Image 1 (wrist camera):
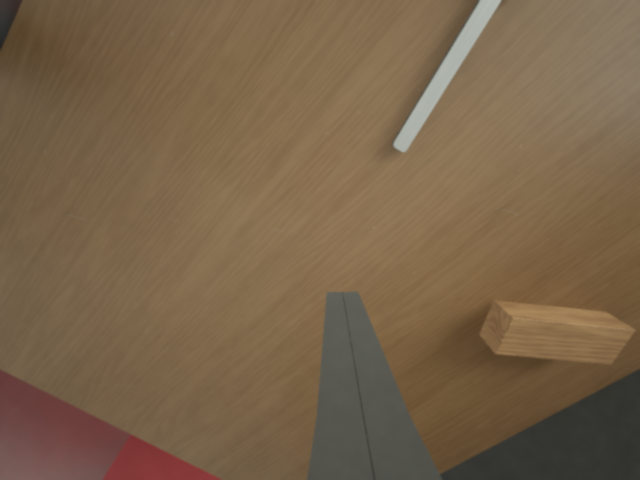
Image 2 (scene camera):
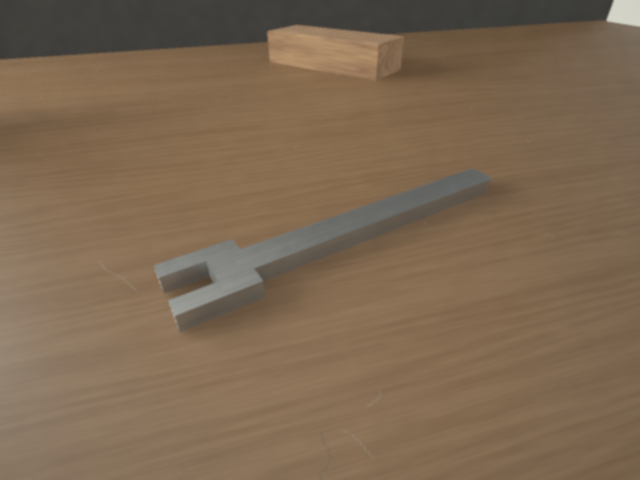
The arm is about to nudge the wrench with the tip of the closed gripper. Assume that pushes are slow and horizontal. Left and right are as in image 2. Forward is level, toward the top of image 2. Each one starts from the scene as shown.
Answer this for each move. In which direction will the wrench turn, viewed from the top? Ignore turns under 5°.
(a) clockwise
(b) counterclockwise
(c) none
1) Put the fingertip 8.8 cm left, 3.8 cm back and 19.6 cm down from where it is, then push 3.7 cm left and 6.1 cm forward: b
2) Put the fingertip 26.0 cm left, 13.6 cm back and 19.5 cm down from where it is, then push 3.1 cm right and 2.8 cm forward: c
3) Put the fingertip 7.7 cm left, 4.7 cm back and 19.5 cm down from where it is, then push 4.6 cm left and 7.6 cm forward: b
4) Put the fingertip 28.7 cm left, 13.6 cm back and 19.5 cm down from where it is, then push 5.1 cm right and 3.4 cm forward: c
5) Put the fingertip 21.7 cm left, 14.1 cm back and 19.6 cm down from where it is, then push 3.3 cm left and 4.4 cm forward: a
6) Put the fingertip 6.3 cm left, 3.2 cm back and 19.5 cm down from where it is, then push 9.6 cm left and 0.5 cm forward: b
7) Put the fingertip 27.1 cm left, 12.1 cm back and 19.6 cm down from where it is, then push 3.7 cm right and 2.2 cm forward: c
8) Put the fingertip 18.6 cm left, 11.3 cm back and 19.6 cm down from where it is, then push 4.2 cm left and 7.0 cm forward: a
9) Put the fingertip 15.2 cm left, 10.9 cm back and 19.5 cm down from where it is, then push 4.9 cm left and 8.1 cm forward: b
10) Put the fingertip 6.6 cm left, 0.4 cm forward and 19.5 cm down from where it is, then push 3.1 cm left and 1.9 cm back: c
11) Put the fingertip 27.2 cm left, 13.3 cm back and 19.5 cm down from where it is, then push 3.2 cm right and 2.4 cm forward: c
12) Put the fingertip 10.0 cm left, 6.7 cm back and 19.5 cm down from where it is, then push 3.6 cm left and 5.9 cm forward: b
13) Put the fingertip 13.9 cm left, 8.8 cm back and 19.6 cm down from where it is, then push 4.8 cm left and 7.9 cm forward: b
